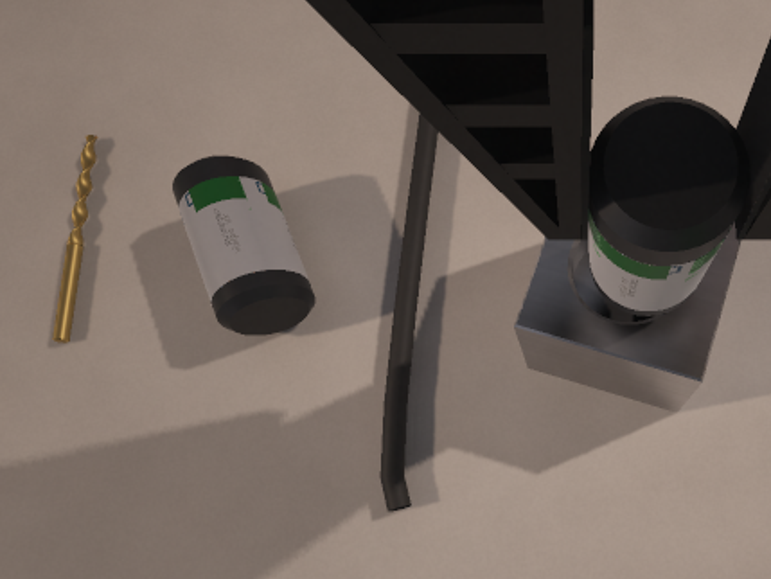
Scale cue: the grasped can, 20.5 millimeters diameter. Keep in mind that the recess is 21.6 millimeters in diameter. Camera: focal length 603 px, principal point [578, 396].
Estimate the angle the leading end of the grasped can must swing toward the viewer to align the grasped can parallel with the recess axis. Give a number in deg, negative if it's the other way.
+6
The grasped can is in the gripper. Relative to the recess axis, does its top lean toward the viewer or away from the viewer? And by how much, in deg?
Toward, 6°
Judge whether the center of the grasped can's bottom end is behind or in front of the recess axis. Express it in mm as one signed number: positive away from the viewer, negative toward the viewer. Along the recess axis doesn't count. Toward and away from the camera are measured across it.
-0.6
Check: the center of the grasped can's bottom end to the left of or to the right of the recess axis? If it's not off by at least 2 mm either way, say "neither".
Right
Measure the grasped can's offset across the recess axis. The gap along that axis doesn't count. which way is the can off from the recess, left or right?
right
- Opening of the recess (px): [628, 266]
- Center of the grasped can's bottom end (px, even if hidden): [645, 264]
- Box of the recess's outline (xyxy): [572, 215, 684, 320]
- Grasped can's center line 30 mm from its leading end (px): [663, 191]
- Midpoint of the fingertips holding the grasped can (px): [660, 191]
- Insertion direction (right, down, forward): [0.01, 0.21, 0.98]
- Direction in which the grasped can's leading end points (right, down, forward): [0.03, 0.11, 0.99]
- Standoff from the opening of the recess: 3.7 mm
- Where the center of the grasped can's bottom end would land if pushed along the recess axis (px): [643, 272]
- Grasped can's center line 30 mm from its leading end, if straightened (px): [668, 169]
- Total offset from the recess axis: 3.0 mm
